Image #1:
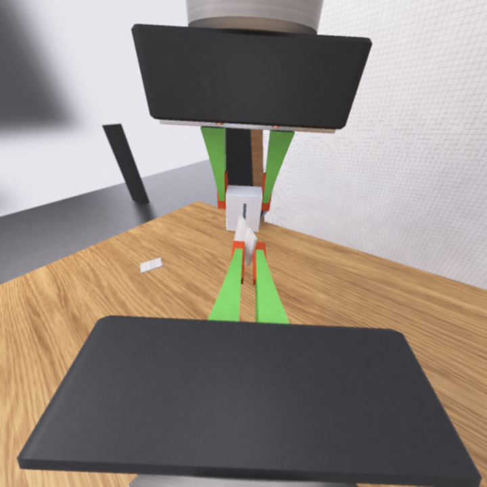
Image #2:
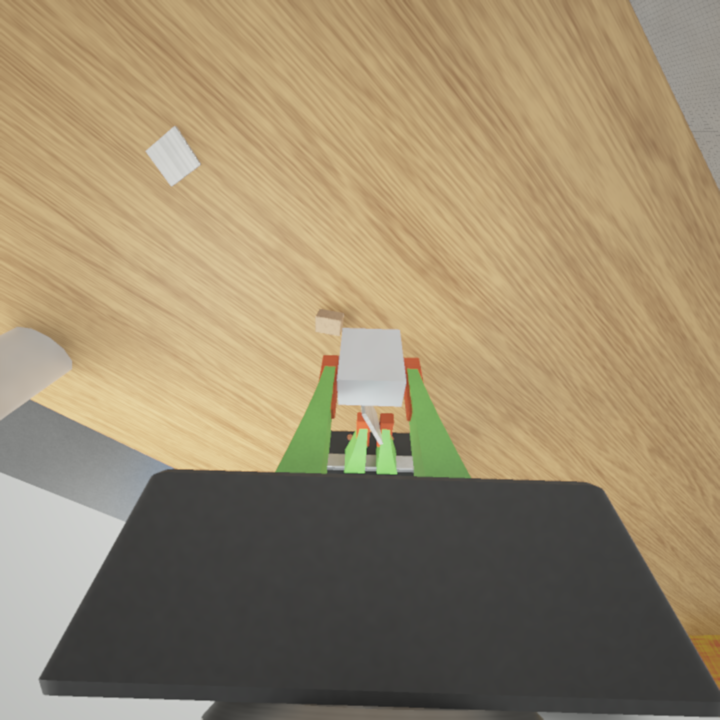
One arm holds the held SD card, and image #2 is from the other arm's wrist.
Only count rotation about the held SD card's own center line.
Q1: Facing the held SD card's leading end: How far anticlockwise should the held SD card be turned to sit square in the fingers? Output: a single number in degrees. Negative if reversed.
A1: -8
